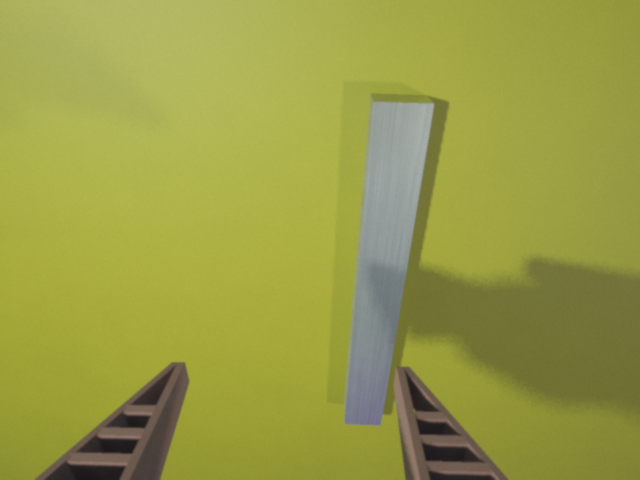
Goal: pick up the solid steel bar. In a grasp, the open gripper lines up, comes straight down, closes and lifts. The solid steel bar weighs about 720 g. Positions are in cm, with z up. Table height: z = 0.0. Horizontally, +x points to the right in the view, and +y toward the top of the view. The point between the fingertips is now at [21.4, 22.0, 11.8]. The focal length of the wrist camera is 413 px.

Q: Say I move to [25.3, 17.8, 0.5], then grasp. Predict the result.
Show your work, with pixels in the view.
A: Open fingertips: [326, 265] and [431, 267]
Their height above the table: 0.5 cm
Way in: clear.
The fingers overlap it by 1.1 cm from their tips.
Width at the pads: 2.5 cm
Once gripped, the pads press on it head-on.
Weight: about 720 g
Center of mass: [376, 295], 1.9 cm horizontally from the middle of where it's gripped
The pads can hold that.
Answer: It's held firmly, and lifts cleanly.
